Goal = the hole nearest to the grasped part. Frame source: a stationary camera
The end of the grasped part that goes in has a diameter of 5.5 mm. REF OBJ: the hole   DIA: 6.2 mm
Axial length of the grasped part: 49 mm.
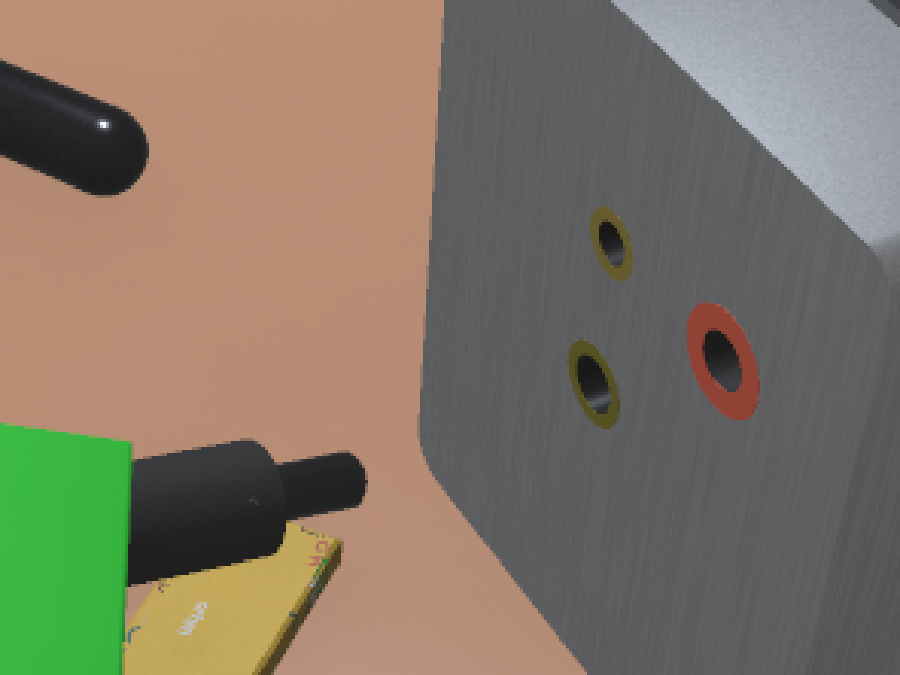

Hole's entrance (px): (593,383)
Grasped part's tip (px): (356,477)
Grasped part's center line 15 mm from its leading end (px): (219,505)
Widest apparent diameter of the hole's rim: 64 px
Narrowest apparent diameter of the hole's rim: 28 px
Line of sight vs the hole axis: 64°
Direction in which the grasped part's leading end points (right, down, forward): [0.88, -0.17, 0.44]
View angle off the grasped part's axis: 60°
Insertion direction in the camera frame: [0.90, -0.33, 0.29]
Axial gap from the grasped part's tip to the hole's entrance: 25 mm
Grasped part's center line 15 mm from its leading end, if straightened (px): (215,530)
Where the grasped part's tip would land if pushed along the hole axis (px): (580,394)
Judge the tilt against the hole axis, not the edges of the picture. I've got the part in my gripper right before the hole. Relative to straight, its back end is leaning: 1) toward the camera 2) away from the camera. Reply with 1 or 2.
1
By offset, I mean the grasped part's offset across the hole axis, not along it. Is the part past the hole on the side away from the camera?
Yes
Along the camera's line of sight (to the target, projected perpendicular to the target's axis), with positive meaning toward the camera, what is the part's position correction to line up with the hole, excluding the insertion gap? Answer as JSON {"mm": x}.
{"mm": 3}
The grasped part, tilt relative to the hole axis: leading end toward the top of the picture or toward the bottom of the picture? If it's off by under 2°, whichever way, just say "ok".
Down
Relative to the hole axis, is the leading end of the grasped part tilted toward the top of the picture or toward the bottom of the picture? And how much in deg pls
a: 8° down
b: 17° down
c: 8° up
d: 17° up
a
